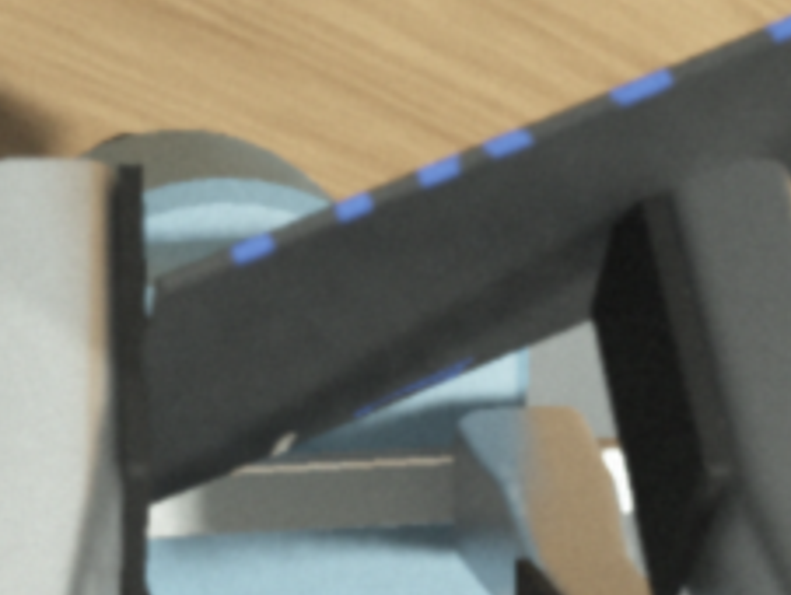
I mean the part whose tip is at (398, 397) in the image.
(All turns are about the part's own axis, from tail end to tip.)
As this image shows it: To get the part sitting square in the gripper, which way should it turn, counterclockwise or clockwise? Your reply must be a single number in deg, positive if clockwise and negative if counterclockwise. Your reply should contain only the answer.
+23
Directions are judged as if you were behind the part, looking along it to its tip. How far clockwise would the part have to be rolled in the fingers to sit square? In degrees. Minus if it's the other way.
+23
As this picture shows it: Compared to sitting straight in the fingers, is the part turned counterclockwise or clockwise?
Counterclockwise
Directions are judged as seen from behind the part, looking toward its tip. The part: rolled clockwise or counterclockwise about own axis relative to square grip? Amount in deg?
Counterclockwise, 23°
